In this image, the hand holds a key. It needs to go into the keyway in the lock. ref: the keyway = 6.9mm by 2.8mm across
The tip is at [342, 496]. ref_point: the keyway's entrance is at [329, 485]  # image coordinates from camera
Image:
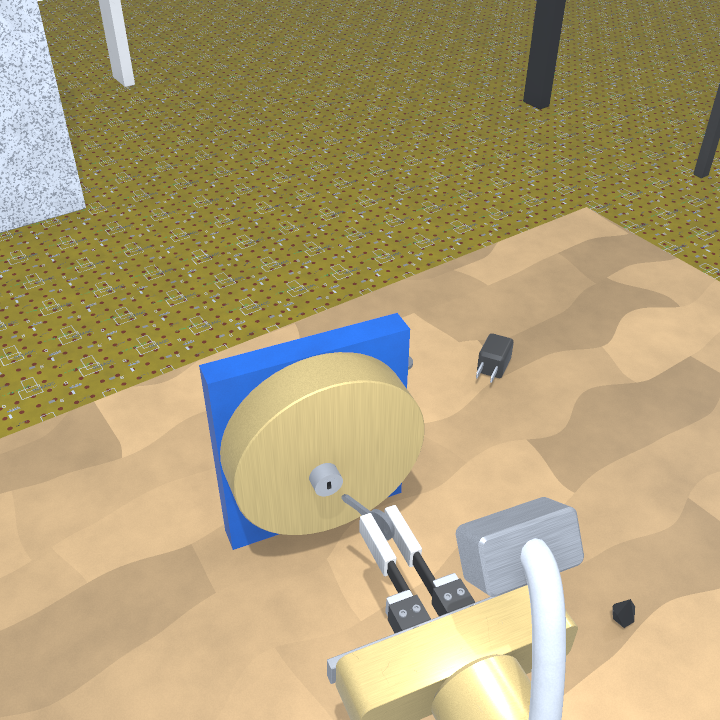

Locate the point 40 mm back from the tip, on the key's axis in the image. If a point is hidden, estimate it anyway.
[390, 532]

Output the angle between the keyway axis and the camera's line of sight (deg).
51.7°

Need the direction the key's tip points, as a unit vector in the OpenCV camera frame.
[-0.72, -0.44, 0.53]

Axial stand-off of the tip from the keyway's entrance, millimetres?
12 mm

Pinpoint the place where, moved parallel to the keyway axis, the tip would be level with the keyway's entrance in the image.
[334, 482]

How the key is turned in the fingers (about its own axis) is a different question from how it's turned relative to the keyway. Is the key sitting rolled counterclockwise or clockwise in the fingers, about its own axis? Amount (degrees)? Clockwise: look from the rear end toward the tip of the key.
Hard to tell from this view: probably between 7.0° clockwise and 29.0° counterclockwise. A closer look or another angle would help.

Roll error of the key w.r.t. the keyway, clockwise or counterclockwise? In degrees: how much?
Can't tell exactly from this view: somewhere between 33.0° clockwise and 3.0° counterclockwise. I'd look again from closer, or from another side.

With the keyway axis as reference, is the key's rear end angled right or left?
right

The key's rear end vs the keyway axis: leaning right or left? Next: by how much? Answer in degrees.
right, 21.5°

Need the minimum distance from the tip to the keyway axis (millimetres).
4 mm
